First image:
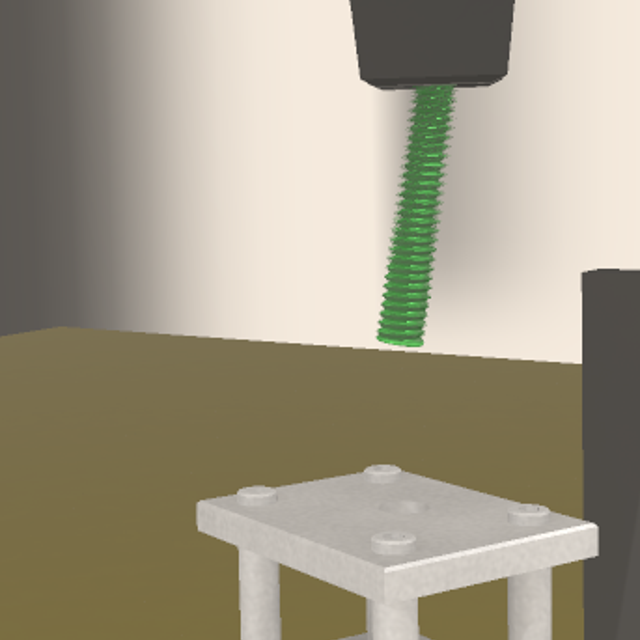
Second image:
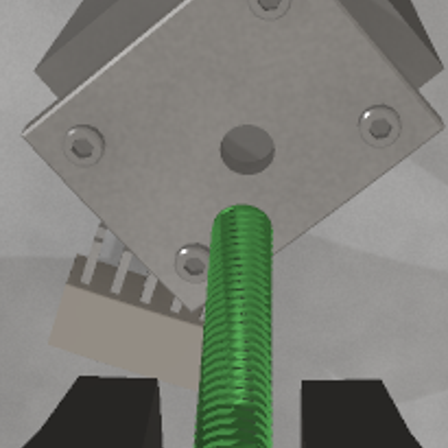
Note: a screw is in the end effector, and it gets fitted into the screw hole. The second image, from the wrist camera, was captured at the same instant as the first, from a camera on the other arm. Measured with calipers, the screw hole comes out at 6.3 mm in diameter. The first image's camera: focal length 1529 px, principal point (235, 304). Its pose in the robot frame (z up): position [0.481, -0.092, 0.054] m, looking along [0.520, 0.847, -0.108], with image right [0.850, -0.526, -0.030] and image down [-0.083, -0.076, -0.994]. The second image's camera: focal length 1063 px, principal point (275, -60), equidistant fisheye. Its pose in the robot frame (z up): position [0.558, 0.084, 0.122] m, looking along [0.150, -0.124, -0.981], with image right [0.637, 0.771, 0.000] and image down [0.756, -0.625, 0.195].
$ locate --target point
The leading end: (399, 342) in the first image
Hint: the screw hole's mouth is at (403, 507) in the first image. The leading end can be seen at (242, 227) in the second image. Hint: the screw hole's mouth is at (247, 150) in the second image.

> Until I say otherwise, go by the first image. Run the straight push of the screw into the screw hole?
Not yet. Tilt the screw's rear end 9° to the left, pivoting on its leading end. Then guide it straight in.
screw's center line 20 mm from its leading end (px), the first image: (422, 176)
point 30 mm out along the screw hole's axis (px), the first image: (399, 260)
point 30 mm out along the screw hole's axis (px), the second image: (239, 278)
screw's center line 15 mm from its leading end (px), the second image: (237, 328)
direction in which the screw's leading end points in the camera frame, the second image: [0.00, -0.34, 0.94]
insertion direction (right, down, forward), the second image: [0.00, -0.19, 0.98]
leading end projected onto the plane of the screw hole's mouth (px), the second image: (247, 149)
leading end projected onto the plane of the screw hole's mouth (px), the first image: (402, 507)
